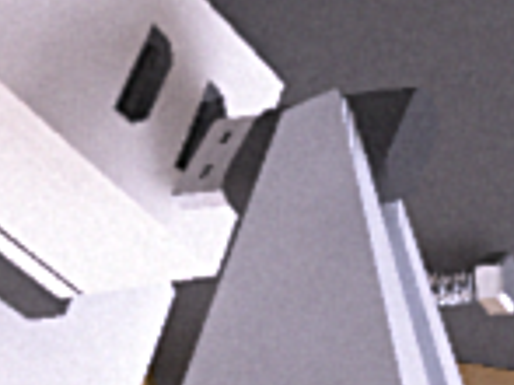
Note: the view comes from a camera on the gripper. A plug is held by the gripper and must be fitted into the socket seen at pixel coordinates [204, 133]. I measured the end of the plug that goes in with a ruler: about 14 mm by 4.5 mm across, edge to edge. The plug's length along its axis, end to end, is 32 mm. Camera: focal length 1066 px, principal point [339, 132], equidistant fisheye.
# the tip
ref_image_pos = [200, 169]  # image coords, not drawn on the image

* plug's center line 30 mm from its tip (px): [396, 144]
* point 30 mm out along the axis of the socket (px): [387, 83]
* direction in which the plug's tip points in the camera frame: [-0.82, 0.12, 0.56]
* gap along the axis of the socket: 1.6 mm
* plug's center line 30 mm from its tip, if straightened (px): [389, 122]
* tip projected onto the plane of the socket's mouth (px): [191, 171]
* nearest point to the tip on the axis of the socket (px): [213, 131]
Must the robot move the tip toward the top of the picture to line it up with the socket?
yes
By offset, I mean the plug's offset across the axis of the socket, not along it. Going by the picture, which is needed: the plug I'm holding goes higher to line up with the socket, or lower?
higher
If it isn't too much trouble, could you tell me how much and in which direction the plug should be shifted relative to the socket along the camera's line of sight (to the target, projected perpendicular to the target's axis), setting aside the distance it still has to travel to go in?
4.4 mm away from the camera
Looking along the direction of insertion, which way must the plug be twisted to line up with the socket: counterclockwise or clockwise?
counterclockwise
